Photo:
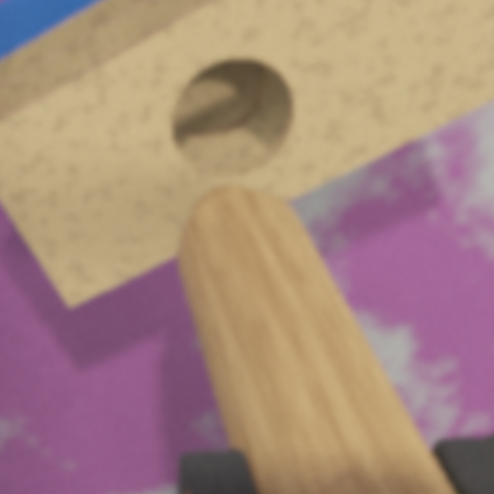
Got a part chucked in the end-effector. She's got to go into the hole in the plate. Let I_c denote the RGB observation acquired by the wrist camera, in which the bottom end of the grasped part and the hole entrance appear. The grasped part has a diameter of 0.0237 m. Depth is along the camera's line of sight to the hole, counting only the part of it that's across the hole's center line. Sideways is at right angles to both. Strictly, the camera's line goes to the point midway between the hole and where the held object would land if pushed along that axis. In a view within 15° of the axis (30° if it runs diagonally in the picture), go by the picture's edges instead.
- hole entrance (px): [232, 119]
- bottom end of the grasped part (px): [225, 214]
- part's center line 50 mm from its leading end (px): [286, 361]
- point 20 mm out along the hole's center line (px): [255, 159]
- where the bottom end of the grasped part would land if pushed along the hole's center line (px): [219, 200]
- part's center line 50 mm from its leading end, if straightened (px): [289, 359]
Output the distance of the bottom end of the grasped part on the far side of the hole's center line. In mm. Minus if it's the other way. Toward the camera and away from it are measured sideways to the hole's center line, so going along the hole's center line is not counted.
15
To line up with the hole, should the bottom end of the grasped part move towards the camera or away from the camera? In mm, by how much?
towards, 15 mm
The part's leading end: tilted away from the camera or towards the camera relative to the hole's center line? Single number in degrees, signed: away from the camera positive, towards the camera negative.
-0.1
